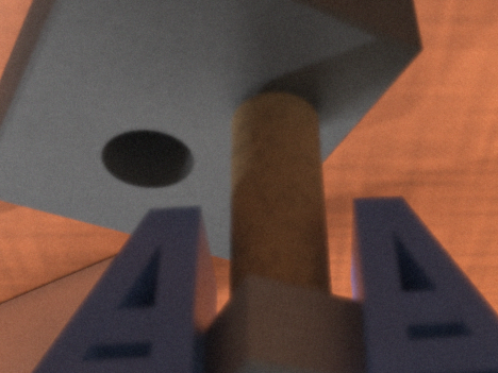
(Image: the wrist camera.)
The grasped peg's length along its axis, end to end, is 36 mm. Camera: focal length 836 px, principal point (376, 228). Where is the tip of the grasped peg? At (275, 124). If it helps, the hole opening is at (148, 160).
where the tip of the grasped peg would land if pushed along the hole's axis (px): (275, 112)
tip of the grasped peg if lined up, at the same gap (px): (147, 172)
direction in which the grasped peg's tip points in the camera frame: [-0.10, -0.79, 0.61]
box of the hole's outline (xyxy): [101, 129, 194, 188]
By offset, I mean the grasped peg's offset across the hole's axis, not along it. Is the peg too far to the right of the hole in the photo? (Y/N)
Y
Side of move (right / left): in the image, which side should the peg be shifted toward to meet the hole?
Left
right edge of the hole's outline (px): (194, 161)
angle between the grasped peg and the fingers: 0°
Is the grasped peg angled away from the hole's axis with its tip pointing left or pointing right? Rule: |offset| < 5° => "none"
none
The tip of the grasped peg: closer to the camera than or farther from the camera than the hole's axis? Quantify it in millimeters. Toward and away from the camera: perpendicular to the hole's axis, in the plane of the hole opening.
closer, 9.6 mm
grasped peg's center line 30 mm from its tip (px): (282, 347)
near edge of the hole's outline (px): (146, 129)
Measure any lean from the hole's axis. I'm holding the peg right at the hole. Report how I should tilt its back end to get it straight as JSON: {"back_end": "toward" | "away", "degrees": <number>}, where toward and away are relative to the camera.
{"back_end": "away", "degrees": 2}
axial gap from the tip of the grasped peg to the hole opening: 2.0 mm
